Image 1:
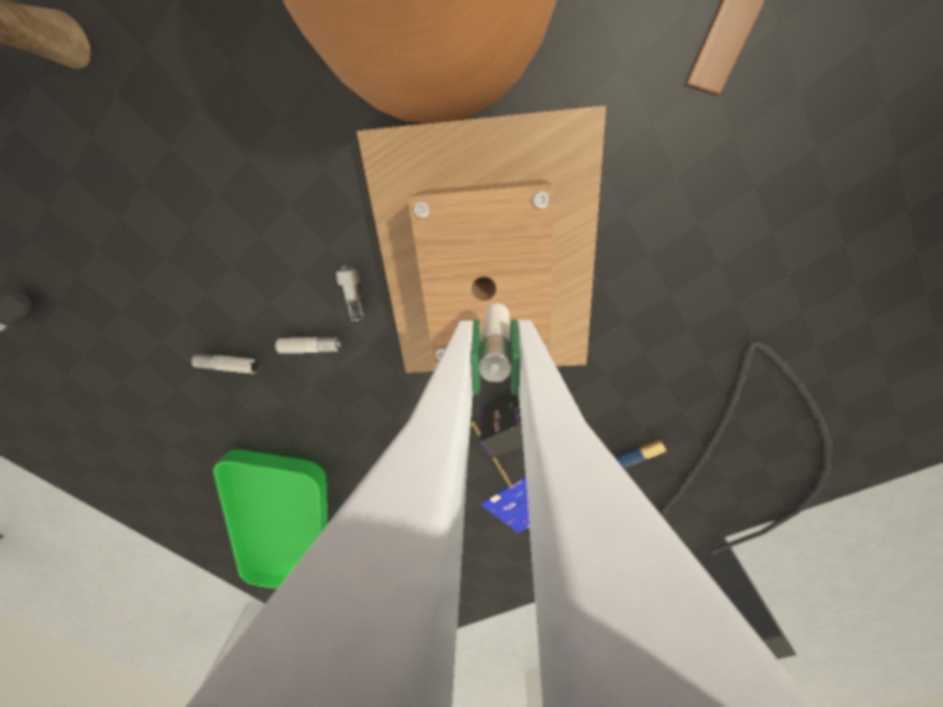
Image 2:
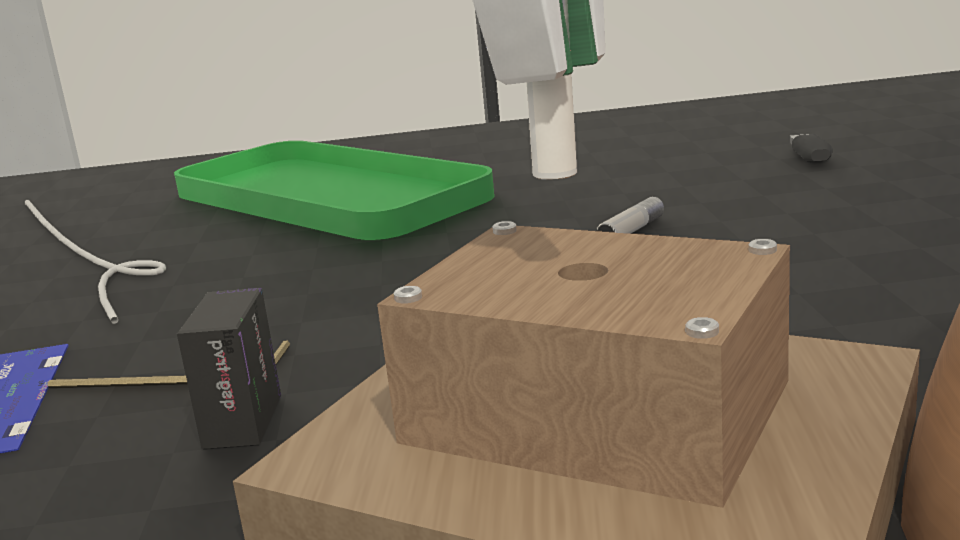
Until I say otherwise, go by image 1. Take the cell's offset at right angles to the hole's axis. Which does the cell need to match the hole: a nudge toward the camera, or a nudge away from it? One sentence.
It needs a nudge toward the camera.
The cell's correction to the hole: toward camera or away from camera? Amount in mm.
Toward camera, 2.4 mm.
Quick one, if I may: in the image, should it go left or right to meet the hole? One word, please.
left
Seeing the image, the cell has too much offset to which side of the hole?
The right
